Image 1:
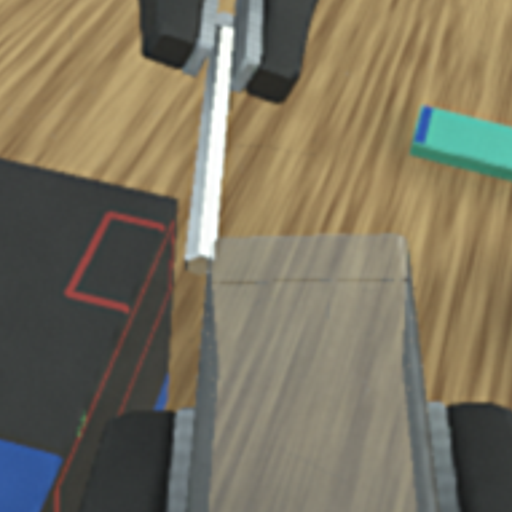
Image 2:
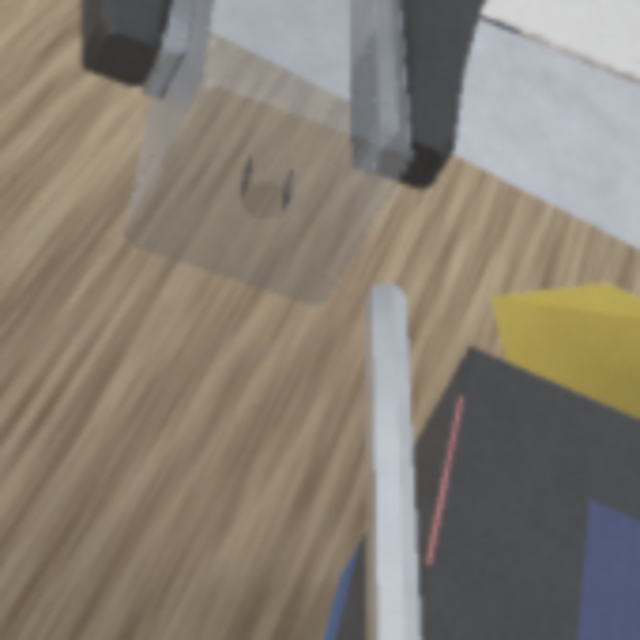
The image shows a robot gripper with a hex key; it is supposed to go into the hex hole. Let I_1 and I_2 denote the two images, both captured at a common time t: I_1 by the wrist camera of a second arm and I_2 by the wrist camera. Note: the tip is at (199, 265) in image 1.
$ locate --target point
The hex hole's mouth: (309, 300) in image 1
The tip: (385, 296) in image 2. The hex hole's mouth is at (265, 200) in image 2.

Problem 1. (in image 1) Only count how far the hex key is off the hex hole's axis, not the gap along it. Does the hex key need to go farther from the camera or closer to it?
Closer to the camera, by 1.6 mm.
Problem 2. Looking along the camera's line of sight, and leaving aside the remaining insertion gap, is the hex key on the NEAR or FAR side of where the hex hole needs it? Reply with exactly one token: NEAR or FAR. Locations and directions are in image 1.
FAR
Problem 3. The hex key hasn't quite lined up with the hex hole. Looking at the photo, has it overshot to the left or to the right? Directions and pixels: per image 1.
It has overshot to the left.
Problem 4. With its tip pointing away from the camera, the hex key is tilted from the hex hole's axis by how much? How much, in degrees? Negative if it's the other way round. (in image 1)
-1
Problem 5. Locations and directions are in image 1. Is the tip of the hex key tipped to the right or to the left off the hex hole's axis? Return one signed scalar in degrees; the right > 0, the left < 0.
0
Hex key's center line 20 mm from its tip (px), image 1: (214, 113)
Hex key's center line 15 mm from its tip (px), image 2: (389, 474)
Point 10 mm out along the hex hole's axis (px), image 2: (258, 301)
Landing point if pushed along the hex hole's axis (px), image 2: (383, 251)
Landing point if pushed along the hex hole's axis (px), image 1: (195, 310)
